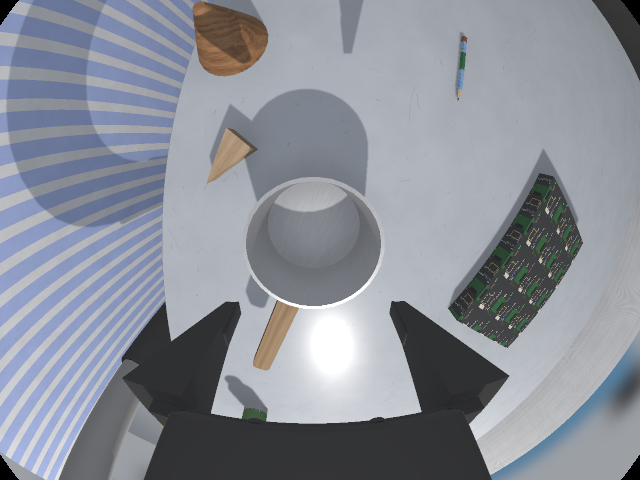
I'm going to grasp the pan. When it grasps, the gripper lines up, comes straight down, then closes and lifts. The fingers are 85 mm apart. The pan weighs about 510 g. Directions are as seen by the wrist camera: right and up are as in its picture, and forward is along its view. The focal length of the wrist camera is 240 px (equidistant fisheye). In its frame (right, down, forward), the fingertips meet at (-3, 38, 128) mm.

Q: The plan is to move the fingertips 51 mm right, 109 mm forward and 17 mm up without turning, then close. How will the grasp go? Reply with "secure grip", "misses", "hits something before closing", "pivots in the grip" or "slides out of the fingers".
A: pivots in the grip

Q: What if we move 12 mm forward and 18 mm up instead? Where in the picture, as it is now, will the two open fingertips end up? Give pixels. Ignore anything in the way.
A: (245, 274) and (385, 273)

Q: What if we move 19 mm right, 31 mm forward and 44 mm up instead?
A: (281, 231) and (405, 231)
